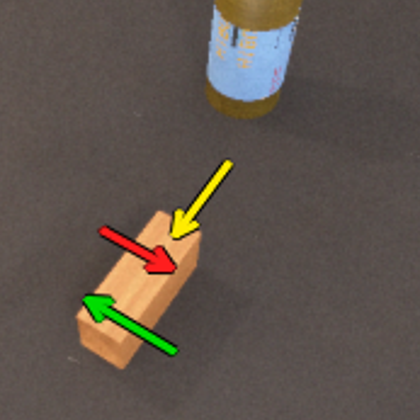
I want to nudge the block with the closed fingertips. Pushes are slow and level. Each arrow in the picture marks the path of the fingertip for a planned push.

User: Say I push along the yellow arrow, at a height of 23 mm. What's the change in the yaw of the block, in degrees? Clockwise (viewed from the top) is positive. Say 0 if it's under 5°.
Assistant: 0
